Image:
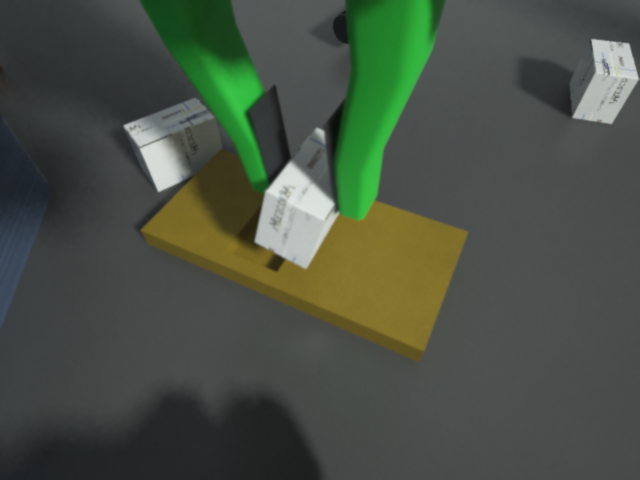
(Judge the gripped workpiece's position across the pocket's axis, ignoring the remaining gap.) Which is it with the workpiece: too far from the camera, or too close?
Too close to the camera, 12.3 mm.

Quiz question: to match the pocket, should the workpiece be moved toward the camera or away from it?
Away from it

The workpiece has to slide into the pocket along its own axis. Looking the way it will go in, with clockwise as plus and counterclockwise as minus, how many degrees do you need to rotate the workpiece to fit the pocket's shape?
+2°

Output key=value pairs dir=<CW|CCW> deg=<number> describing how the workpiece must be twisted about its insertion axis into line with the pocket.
dir=CW deg=2

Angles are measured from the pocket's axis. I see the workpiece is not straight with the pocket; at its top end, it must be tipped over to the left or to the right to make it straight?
It must be tipped to the left.

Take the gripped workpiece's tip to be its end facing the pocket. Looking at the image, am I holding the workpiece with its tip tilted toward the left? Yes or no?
Yes

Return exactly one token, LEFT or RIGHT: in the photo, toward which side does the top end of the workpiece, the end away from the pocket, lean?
RIGHT

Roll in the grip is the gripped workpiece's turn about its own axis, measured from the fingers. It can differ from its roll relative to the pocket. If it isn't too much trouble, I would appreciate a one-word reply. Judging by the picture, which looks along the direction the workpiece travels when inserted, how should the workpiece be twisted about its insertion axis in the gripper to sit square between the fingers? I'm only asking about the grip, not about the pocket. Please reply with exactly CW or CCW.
CW

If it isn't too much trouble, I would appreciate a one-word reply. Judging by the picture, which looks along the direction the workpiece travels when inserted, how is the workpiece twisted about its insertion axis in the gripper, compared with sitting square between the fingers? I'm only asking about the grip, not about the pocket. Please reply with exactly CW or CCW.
CCW

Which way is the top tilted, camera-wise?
Toward the camera.

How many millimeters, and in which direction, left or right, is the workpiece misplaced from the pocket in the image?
8.7 mm, right
